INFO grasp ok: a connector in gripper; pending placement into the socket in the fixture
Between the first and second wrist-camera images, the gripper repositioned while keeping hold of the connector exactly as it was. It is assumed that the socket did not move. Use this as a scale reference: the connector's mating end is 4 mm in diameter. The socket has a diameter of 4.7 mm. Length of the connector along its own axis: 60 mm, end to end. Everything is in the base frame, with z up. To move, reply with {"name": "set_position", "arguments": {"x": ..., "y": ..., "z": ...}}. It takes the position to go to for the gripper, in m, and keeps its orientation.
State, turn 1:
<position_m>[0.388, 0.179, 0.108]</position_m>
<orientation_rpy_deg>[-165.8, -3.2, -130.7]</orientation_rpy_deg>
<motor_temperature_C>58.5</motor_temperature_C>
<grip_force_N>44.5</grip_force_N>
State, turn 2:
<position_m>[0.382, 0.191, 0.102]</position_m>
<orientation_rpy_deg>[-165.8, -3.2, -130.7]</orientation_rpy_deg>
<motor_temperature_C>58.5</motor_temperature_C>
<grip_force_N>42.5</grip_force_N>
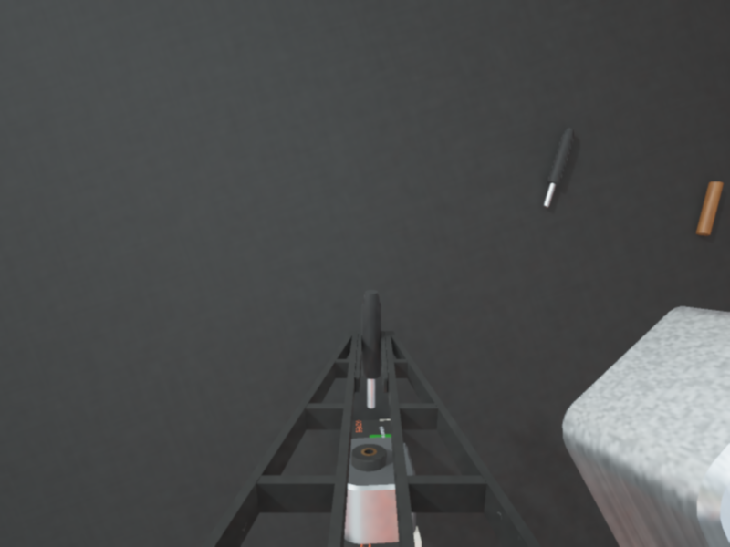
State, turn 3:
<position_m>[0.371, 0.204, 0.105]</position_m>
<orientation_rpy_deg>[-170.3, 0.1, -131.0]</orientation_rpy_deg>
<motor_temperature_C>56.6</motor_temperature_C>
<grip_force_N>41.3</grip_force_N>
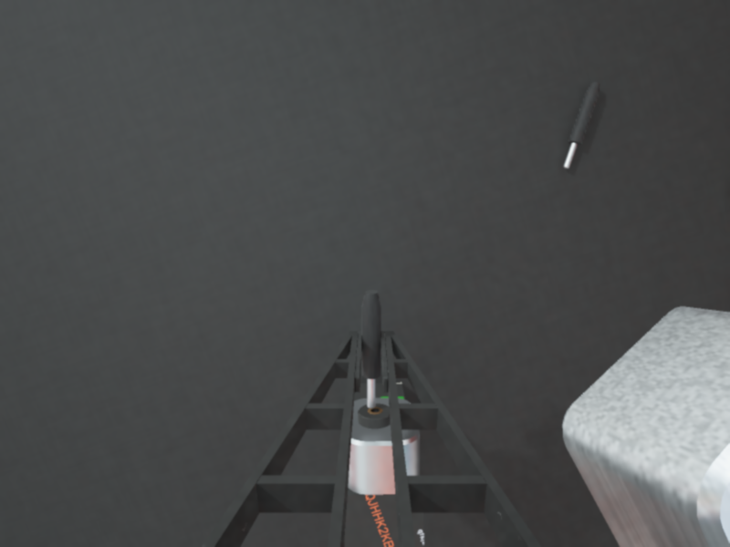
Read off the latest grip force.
41.3 N
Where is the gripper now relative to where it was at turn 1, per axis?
[-0.017, 0.025, -0.003]
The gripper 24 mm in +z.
{"name": "set_position", "arguments": {"x": 0.371, "y": 0.204, "z": 0.129}}
